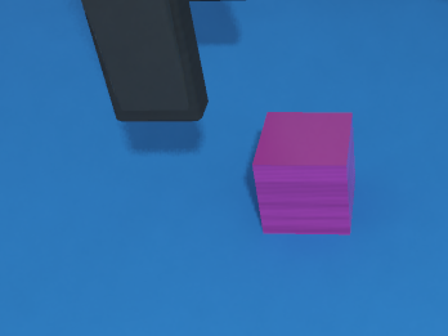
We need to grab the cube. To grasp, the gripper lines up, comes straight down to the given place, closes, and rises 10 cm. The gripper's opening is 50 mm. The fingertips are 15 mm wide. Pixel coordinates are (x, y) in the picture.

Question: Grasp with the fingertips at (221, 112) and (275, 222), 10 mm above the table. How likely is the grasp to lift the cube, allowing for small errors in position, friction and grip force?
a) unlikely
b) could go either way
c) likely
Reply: b
